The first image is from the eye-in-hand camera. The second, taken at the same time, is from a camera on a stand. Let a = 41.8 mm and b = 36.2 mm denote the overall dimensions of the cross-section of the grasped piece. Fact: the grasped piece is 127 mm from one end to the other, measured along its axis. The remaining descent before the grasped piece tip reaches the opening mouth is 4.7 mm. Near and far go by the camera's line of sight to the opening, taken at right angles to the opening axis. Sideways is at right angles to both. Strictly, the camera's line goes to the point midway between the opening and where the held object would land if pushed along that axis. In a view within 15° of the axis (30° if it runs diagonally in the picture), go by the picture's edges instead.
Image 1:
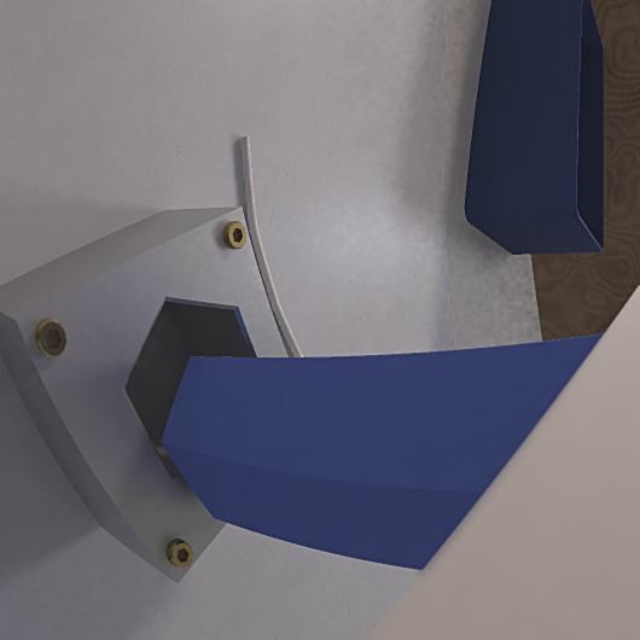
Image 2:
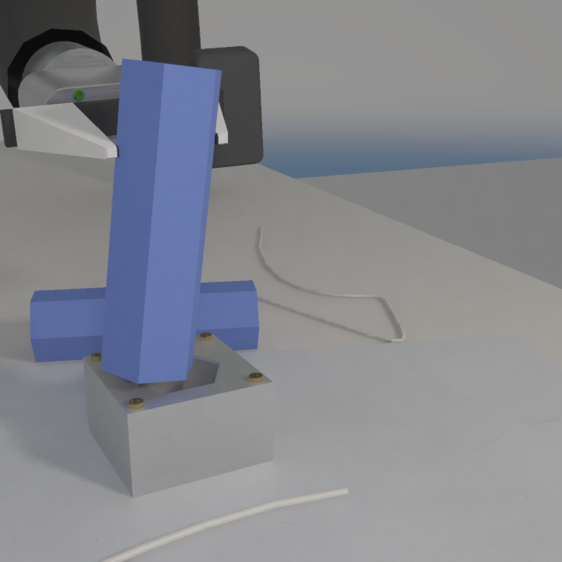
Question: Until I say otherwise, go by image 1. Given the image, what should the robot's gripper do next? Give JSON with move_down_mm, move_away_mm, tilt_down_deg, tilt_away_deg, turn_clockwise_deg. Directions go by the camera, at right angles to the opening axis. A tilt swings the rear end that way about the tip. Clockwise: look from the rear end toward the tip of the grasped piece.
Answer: {"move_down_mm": -8.3, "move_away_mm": -8.1, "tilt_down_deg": 6, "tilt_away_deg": 5, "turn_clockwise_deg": 0}
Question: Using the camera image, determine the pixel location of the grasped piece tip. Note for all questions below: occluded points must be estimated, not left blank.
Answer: [233, 434]
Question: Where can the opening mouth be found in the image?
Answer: [203, 388]
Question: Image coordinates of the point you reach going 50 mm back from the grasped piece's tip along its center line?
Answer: [400, 452]
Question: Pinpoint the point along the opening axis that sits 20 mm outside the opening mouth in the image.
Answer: [258, 404]
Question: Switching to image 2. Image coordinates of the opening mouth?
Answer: [174, 371]
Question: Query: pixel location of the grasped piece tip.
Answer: [147, 366]
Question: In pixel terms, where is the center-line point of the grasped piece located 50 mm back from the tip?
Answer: [157, 254]
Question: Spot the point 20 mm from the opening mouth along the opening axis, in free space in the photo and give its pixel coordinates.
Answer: [172, 328]
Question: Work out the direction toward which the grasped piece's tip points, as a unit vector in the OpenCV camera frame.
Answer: [-0.12, 0.96, 0.24]
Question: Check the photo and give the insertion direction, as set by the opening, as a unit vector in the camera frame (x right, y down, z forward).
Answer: [0.00, 0.95, 0.30]
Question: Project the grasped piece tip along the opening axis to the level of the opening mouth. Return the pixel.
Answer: [148, 376]
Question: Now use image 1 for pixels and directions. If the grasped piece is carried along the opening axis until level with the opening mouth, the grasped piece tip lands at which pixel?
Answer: [221, 430]
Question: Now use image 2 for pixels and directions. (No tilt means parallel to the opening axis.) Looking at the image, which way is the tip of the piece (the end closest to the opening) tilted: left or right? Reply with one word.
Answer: left
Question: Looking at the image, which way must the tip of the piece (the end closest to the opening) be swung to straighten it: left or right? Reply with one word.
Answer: right
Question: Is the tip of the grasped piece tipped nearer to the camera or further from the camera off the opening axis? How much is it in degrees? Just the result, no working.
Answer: nearer, 2 degrees
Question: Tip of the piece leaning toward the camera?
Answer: Yes
